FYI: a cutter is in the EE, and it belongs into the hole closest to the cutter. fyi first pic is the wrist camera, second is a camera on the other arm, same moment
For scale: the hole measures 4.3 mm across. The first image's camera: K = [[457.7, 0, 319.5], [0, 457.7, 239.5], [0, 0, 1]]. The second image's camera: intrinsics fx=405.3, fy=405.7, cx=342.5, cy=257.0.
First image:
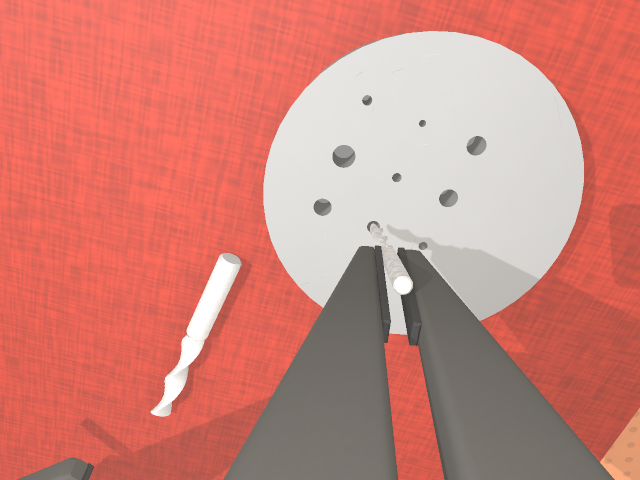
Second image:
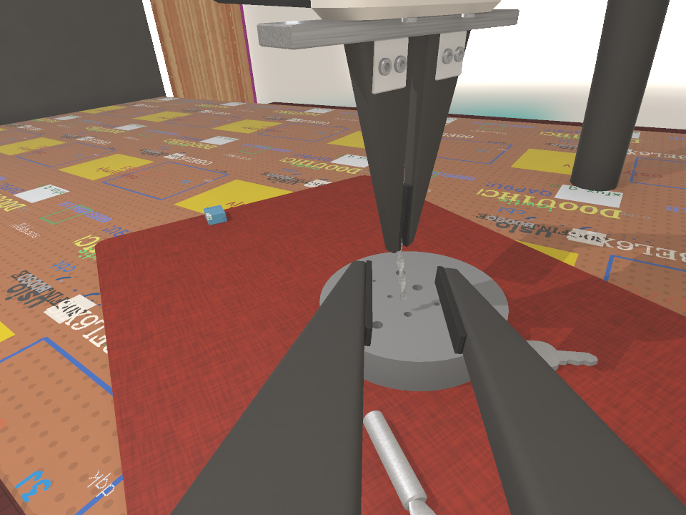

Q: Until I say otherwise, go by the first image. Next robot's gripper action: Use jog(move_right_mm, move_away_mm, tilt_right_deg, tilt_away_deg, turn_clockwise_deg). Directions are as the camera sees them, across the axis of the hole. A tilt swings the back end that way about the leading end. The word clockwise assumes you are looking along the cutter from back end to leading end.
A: jog(-0.5, 2.8, -4, 9, 0)
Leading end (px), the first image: (375, 228)
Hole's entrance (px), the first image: (373, 226)
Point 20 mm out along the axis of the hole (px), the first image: (377, 251)
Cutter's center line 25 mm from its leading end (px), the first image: (385, 249)
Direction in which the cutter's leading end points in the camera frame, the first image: [0.01, -0.24, 0.97]
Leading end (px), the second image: (403, 298)
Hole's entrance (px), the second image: (407, 314)
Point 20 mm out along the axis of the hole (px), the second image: (408, 282)
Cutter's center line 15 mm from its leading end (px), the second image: (401, 272)
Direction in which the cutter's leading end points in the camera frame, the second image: [0.14, 0.92, 0.37]
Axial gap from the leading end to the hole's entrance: 9 mm
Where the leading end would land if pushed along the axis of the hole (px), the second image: (403, 312)
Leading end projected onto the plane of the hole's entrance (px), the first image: (373, 219)
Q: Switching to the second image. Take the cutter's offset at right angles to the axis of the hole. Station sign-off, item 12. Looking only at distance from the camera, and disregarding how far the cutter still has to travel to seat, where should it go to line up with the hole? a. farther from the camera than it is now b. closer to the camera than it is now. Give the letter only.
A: b
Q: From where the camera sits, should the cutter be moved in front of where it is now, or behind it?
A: in front
